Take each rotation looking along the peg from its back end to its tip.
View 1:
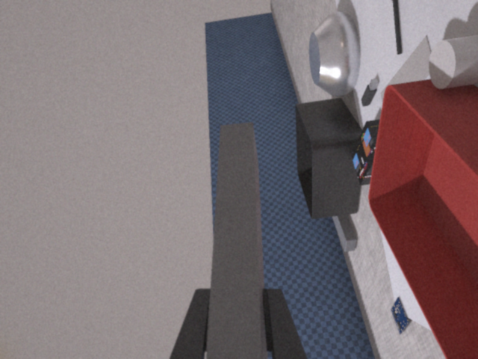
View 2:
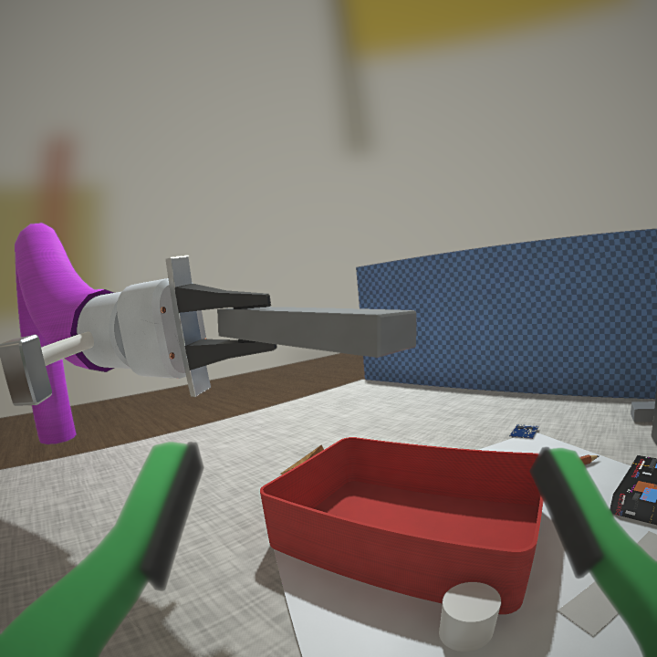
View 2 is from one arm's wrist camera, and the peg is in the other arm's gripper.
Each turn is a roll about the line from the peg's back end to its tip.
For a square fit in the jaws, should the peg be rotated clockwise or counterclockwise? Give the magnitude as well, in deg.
Clockwise, 8°
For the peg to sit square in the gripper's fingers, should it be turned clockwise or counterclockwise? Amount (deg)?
Clockwise, 8°
